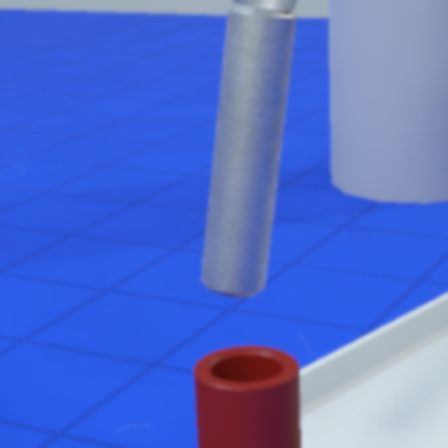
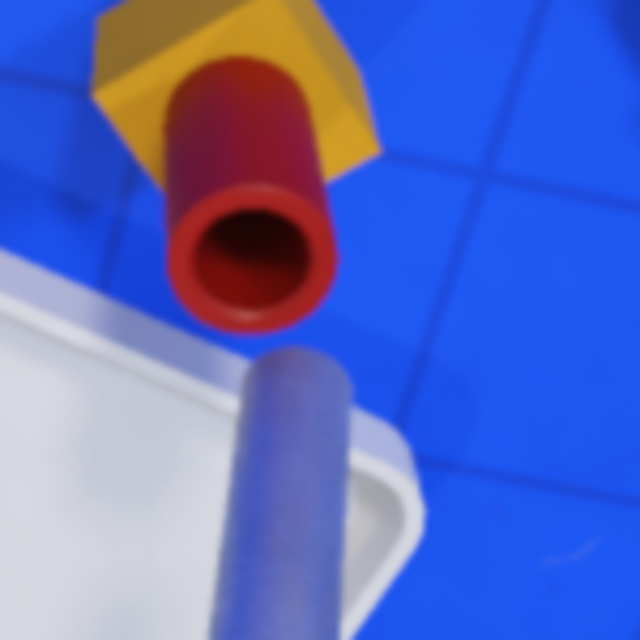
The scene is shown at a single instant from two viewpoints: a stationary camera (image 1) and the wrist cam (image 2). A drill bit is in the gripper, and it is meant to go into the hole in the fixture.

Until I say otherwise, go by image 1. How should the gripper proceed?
Swing the drill bit's tail end 8° left, pivoting on its leading end. Move the drill bit 2.0 mm right and 8.9 mm toward the camera. Then guide it straight in.
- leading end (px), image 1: (232, 288)
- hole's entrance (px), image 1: (246, 365)
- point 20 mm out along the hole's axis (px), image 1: (242, 258)
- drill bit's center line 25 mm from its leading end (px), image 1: (247, 153)
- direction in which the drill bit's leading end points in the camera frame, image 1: [-0.10, 0.95, 0.28]
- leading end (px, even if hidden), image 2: (297, 385)
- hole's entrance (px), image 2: (252, 263)
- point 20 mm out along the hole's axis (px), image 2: (263, 365)
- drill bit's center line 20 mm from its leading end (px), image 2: (285, 514)
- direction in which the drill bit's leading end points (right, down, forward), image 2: [0.12, -0.45, 0.88]
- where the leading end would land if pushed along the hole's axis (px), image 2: (289, 327)
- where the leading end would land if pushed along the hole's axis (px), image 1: (234, 346)
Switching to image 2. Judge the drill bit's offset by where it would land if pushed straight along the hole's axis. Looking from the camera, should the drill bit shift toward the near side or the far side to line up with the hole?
Near side
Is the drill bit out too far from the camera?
Yes
